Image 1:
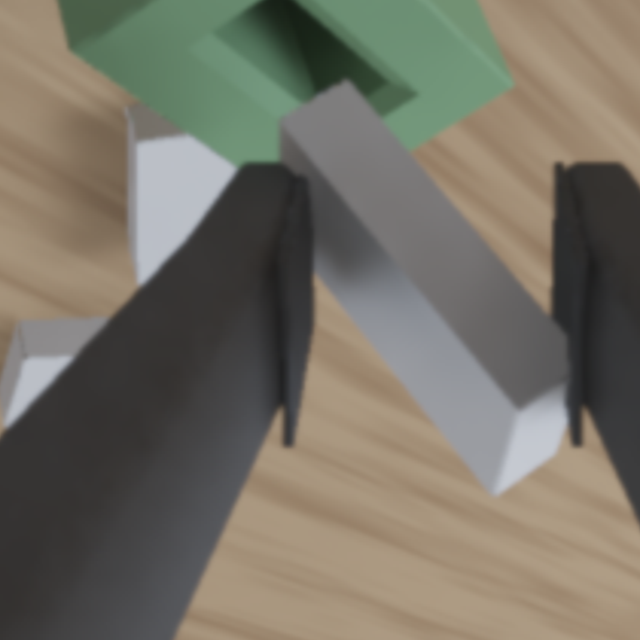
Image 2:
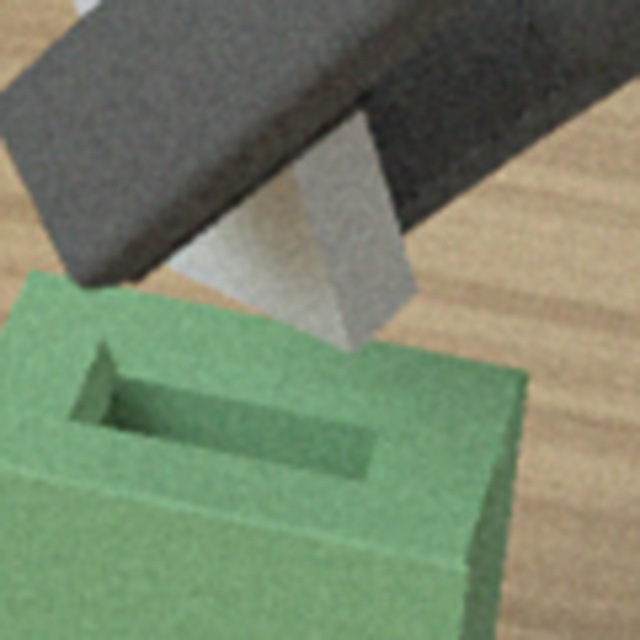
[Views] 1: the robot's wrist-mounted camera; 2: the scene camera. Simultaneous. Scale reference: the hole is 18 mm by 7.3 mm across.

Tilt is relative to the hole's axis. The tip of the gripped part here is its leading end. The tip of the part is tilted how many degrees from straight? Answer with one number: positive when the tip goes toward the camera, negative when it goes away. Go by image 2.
-11°

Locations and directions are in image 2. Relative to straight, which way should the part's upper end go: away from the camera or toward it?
Its upper end should go away from the camera.

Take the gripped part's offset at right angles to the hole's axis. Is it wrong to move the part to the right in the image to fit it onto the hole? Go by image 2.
Yes

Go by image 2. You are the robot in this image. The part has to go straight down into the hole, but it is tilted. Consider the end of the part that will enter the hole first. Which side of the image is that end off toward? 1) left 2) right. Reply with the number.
2

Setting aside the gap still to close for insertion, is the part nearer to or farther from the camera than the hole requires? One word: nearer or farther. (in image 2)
farther

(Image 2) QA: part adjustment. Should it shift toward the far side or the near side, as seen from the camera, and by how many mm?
Near side, 1.1 mm

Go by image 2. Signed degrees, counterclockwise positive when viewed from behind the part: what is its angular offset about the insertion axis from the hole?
-32
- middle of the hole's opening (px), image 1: (309, 72)
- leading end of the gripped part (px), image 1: (310, 155)
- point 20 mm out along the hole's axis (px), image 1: (371, 253)
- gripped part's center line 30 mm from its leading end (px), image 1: (537, 431)
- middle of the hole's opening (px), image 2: (241, 410)
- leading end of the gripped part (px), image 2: (291, 281)
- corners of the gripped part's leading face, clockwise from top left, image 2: (165, 268), (231, 208), (420, 295), (354, 357)
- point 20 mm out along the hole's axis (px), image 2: (268, 154)
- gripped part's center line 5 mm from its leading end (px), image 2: (273, 226)
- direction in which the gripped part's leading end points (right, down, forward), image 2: [0.29, 0.80, 0.52]
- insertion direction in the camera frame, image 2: [-0.05, 0.91, 0.41]
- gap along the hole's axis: 9.8 mm
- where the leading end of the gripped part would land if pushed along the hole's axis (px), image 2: (277, 405)
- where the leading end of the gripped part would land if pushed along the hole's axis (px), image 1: (281, 69)
